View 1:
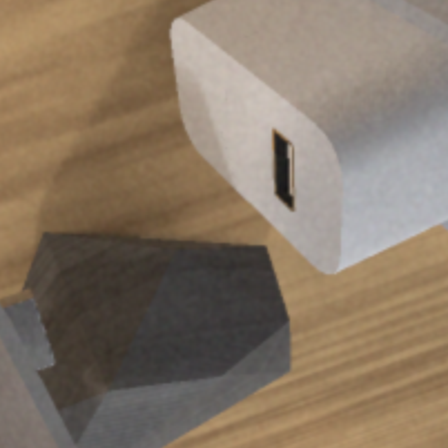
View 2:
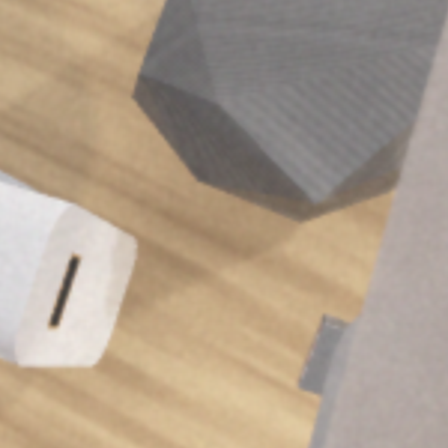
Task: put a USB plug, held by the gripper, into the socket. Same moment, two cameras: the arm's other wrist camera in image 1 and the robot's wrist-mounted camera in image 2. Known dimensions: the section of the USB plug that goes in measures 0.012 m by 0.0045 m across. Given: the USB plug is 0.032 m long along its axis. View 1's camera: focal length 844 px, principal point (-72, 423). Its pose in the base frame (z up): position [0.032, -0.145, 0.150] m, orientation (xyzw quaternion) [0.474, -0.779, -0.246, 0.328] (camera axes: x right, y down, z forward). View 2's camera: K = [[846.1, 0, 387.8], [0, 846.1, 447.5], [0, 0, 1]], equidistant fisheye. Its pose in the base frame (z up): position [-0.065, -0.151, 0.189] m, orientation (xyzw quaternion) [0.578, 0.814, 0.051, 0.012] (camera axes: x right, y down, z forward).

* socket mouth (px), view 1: (283, 171)
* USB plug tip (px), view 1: (43, 326)
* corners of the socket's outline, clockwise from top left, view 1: (273, 130), (292, 145), (293, 210), (276, 194)
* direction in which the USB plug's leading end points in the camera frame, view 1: [0.93, -0.30, -0.20]
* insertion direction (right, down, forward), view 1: [0.90, -0.43, -0.07]
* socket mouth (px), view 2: (64, 291)
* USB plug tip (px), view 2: (310, 350)
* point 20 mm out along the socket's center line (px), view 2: (171, 327)
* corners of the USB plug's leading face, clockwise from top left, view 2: (323, 312), (323, 323), (296, 389), (297, 376)
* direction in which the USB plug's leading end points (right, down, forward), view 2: [-0.92, -0.30, -0.25]
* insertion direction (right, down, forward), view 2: [-0.94, -0.33, -0.07]
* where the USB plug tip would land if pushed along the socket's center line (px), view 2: (63, 268)
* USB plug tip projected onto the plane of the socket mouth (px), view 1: (298, 203)
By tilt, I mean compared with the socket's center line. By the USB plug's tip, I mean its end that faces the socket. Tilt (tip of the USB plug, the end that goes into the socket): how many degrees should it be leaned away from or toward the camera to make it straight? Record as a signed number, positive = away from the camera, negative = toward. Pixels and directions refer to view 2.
11°
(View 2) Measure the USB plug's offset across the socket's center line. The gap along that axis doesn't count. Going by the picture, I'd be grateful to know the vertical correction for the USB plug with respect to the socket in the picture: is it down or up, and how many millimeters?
Down, 3.7 mm
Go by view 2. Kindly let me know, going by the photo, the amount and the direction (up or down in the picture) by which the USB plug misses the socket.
Up, 3.7 mm
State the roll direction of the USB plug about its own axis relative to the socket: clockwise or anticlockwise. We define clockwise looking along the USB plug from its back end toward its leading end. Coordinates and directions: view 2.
anticlockwise
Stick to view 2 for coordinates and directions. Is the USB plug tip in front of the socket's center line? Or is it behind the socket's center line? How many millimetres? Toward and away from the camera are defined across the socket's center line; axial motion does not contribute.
4.0 mm in front
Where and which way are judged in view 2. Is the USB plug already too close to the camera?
Yes
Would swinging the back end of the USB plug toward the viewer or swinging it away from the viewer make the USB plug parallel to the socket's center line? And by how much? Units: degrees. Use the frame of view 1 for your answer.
8° toward
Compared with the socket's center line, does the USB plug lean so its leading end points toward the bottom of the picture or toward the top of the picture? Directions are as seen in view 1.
down
